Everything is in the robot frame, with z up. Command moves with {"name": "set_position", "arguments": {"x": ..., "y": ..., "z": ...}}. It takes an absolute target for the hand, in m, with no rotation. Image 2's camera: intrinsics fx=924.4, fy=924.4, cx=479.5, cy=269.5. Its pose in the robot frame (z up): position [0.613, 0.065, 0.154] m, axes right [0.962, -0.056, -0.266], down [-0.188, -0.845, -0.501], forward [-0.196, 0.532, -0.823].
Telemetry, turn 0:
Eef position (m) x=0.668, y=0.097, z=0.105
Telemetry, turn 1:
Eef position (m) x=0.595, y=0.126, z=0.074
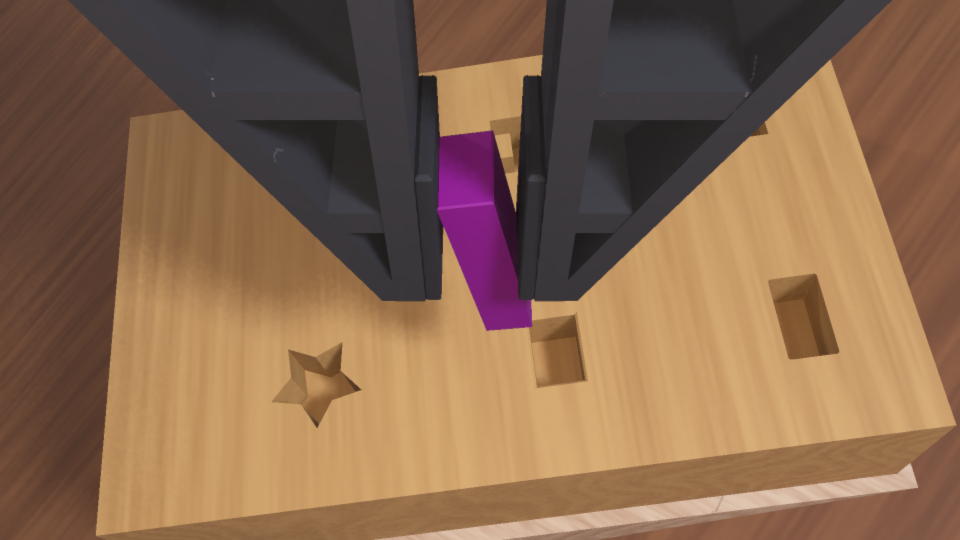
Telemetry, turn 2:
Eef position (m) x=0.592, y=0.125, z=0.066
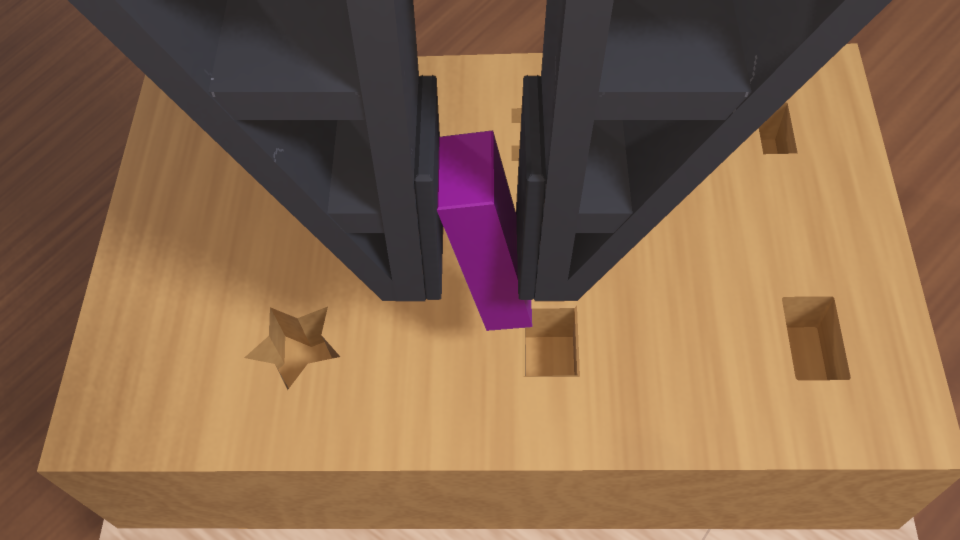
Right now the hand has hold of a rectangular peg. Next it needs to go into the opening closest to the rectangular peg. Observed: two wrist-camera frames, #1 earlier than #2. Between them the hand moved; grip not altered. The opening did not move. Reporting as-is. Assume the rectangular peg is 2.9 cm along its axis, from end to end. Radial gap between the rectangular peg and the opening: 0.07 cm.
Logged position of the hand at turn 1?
x=0.595, y=0.126, z=0.074
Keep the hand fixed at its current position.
{"name": "set_position", "arguments": {"x": 0.592, "y": 0.125, "z": 0.066}}
